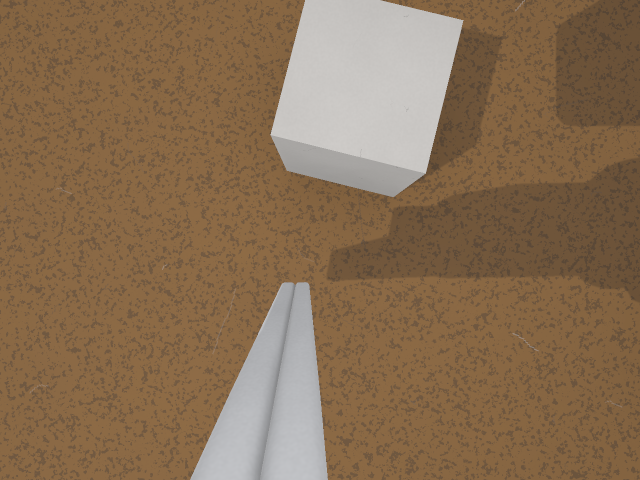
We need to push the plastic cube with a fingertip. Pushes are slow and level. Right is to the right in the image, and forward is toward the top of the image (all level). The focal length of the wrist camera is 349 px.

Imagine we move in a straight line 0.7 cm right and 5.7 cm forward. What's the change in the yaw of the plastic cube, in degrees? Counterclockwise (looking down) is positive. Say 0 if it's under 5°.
-15

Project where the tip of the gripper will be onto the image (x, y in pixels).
(316, 139)

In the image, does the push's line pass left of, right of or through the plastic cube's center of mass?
Left of it

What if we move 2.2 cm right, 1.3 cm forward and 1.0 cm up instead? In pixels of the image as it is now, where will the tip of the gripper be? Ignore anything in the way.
(359, 259)
